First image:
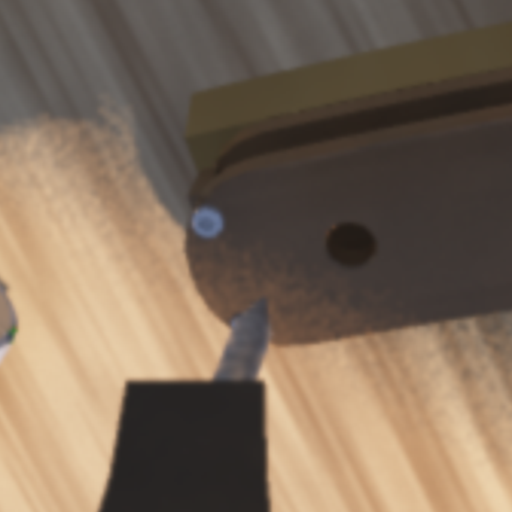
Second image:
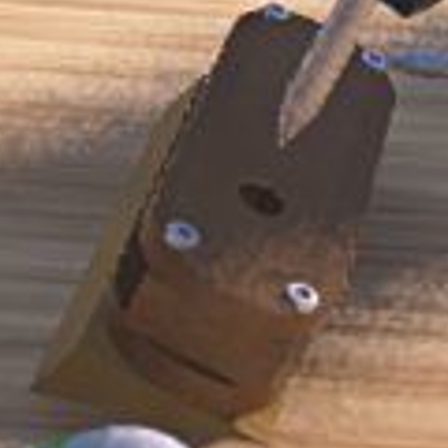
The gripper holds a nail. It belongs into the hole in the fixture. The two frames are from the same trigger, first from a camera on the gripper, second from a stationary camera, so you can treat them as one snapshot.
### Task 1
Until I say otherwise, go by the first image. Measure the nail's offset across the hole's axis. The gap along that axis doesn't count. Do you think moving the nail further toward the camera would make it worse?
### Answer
No
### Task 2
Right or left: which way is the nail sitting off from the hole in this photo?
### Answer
left
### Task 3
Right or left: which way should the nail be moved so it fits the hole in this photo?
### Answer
right
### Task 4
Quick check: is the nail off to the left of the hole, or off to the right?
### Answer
It's off to the left.
